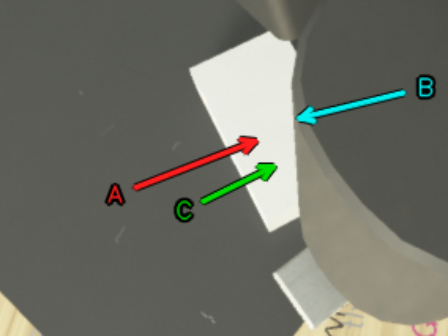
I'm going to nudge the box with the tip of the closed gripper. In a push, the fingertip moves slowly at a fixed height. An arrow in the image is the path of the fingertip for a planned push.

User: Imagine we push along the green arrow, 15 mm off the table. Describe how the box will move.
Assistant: It slides, and turns counterclockwise by about 20° (seen from above).
